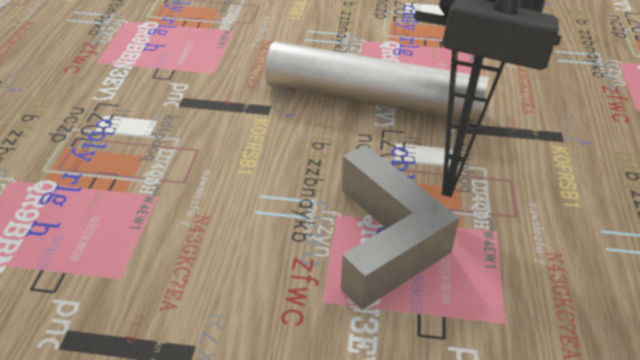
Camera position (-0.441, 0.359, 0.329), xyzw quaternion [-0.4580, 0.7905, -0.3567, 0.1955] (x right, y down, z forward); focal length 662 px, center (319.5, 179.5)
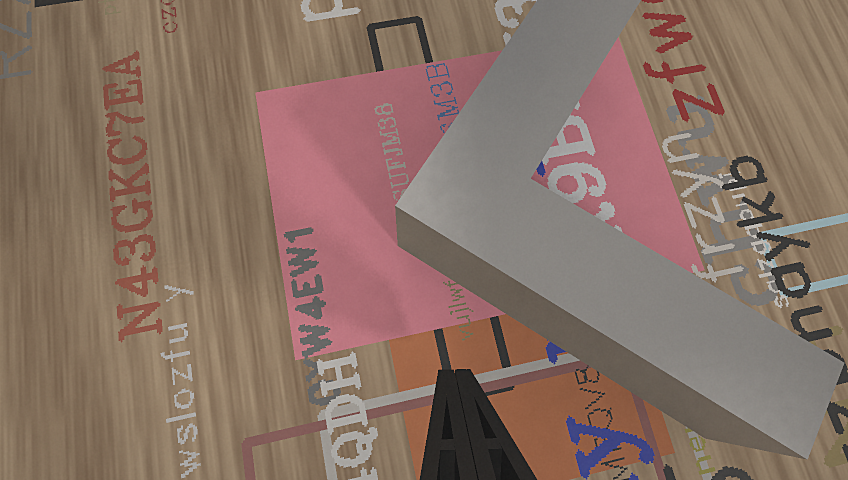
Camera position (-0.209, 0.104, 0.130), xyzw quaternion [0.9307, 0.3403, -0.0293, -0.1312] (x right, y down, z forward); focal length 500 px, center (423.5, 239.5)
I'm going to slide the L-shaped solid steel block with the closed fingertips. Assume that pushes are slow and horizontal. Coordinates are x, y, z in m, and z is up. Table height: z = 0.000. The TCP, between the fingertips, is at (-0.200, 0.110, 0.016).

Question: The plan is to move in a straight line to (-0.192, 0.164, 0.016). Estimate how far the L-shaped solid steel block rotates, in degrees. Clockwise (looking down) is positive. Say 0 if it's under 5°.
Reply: -23

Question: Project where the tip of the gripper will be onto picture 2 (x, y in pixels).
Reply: (619, 227)
